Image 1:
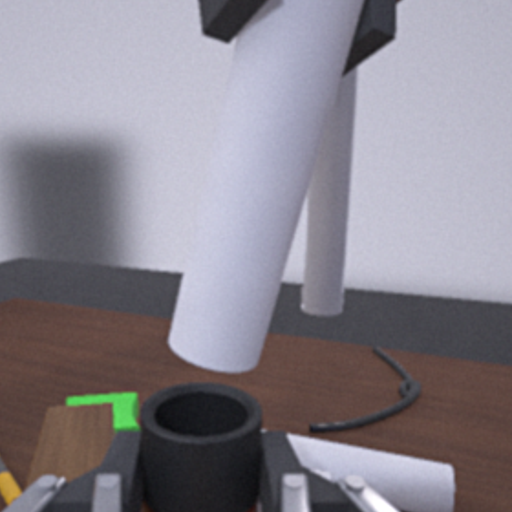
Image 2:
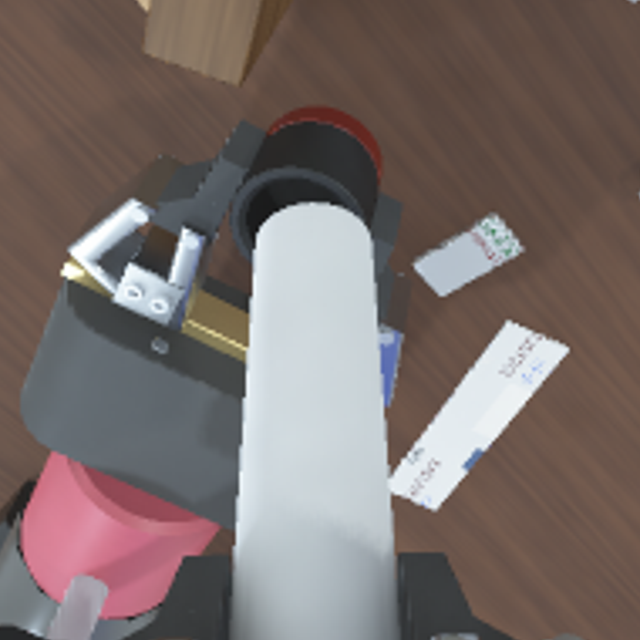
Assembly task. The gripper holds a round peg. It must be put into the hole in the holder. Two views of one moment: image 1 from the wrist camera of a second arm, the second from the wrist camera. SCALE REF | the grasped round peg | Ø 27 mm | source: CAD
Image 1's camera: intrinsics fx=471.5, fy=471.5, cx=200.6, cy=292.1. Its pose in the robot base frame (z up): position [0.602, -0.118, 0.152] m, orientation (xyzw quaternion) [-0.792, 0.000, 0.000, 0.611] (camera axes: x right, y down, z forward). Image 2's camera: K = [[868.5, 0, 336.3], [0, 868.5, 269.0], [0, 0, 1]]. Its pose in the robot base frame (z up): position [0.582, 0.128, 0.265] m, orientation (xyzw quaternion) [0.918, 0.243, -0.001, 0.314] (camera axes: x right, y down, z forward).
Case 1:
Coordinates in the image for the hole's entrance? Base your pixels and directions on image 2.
(297, 230)

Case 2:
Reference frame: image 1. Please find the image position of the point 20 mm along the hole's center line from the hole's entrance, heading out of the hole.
(201, 342)

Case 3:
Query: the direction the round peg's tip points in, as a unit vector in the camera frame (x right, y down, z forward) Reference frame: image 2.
[-0.02, -0.70, 0.72]

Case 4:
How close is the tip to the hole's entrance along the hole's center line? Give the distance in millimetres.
15.0 mm

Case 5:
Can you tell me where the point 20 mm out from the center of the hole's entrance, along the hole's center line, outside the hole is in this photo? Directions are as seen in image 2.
(281, 276)

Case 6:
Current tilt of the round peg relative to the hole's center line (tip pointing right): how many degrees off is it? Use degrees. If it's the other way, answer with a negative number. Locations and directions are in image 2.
-12.0

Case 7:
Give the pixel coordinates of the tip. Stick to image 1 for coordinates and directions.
(213, 348)

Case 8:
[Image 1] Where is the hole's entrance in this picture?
(201, 407)

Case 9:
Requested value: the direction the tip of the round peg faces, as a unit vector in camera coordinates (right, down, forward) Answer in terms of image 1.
[-0.22, 0.93, 0.30]

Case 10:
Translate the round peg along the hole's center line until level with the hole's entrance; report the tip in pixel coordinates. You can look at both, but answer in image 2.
(324, 213)

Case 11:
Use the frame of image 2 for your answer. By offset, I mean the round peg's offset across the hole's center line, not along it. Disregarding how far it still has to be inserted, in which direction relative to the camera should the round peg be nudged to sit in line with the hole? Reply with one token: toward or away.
away

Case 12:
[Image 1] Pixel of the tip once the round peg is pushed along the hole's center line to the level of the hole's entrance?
(213, 395)

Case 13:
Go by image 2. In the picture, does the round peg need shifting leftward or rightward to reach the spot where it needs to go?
It needs shifting leftward.

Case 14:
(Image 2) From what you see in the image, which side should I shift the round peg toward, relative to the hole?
The left

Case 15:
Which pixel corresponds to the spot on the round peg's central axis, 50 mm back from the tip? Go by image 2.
(314, 425)

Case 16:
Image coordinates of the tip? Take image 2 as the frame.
(313, 247)

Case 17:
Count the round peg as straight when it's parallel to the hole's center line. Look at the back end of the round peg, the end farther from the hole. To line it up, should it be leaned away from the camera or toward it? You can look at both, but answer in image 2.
Toward it

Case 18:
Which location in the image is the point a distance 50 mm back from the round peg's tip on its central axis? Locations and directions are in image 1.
(256, 180)
